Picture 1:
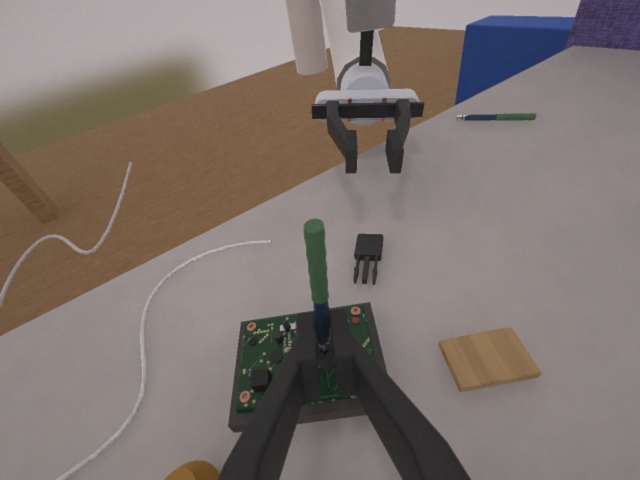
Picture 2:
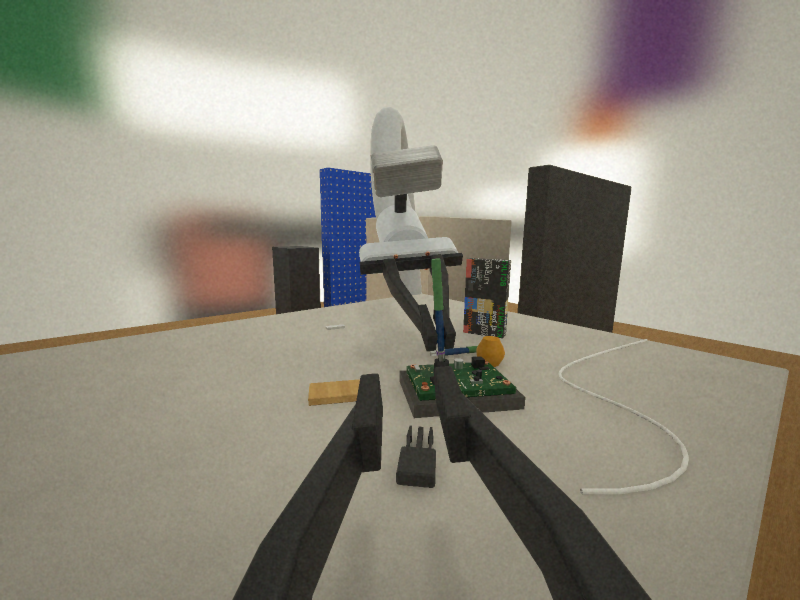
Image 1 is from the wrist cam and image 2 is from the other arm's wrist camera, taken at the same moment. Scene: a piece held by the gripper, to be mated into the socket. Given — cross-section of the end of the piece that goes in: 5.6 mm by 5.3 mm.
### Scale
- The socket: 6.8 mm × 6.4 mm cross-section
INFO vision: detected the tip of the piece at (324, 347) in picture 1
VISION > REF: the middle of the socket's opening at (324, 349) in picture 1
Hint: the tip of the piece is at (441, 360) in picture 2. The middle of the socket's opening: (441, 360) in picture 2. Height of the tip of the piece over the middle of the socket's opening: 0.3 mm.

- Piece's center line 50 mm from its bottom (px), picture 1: (319, 287)
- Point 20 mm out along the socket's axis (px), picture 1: (319, 329)
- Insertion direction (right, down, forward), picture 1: [0.15, 0.72, 0.68]
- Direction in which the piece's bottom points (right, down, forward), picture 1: [0.06, 0.72, 0.69]
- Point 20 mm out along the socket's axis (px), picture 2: (442, 337)
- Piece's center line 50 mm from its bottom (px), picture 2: (438, 301)
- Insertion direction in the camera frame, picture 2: [-0.01, 0.98, 0.19]
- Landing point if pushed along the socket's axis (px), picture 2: (441, 361)
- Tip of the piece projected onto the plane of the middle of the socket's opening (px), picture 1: (324, 347)
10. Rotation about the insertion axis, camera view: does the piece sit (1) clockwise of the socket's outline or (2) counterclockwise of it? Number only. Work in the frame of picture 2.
1
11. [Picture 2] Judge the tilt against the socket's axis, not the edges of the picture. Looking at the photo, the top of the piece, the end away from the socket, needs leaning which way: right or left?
right
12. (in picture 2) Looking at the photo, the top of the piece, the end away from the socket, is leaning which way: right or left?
left
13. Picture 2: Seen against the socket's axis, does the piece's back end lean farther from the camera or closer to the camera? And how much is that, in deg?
Closer, 1 degree
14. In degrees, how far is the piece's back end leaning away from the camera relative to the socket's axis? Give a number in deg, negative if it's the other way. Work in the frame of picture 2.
-1
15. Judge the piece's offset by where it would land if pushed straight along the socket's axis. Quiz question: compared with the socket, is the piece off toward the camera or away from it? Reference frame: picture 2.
Toward it
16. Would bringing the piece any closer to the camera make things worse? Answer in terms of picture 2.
Yes
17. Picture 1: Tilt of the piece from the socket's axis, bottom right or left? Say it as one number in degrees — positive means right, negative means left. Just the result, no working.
-5
